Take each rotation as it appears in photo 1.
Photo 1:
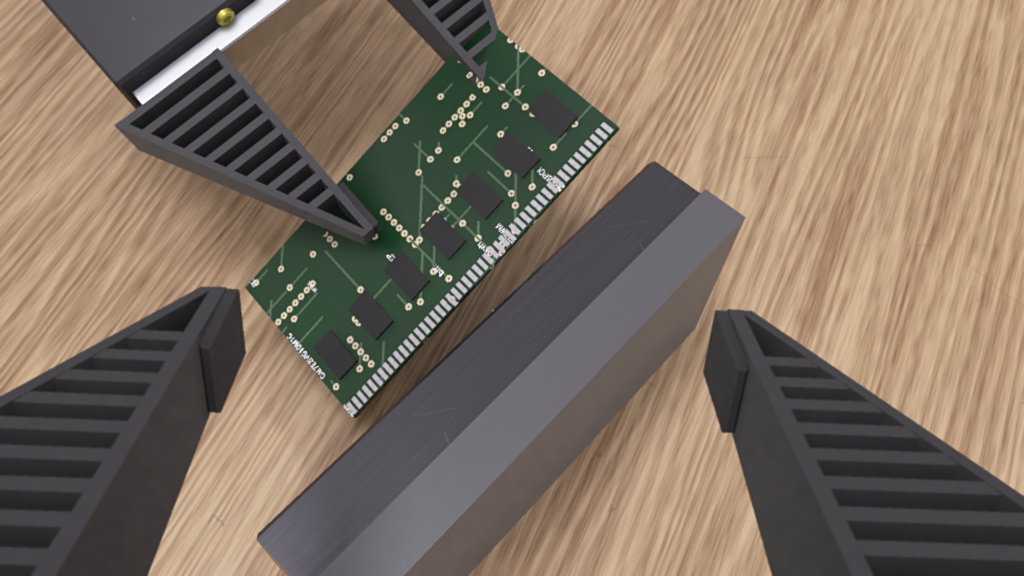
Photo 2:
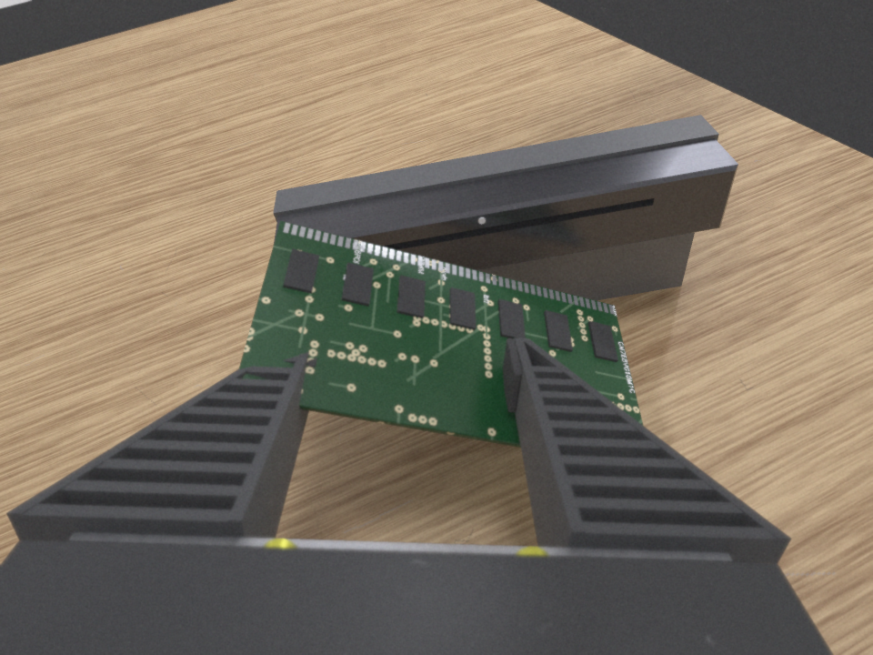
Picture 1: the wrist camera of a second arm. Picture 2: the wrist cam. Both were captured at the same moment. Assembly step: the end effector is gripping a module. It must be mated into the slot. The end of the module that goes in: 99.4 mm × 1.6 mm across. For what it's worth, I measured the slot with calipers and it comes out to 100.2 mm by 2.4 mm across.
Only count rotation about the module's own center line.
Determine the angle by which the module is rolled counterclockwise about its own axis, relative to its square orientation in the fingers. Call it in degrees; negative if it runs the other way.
16
